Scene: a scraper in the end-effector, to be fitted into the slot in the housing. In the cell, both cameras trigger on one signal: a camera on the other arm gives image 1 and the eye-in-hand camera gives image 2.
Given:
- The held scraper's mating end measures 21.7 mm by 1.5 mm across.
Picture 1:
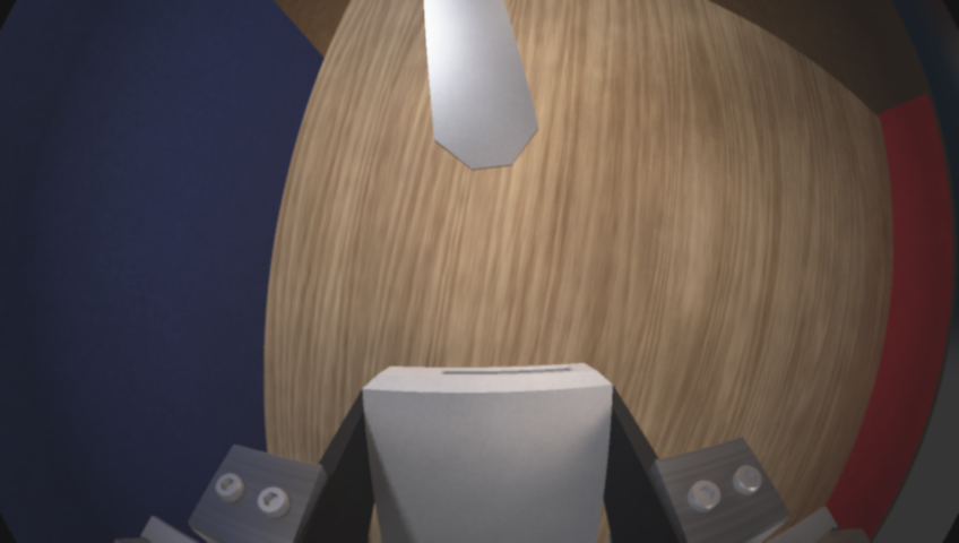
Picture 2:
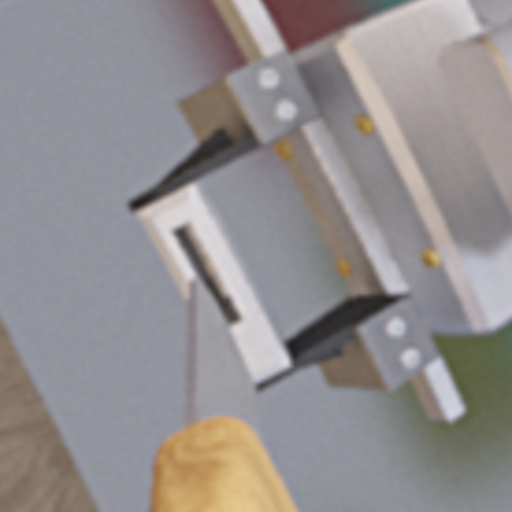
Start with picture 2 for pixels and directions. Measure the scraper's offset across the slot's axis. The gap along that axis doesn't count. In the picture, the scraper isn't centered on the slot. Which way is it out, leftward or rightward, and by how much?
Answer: Rightward, 2.6 mm

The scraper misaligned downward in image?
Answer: Yes

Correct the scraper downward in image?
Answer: No

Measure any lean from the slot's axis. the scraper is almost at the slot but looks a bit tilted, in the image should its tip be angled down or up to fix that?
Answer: its tip should be angled down.
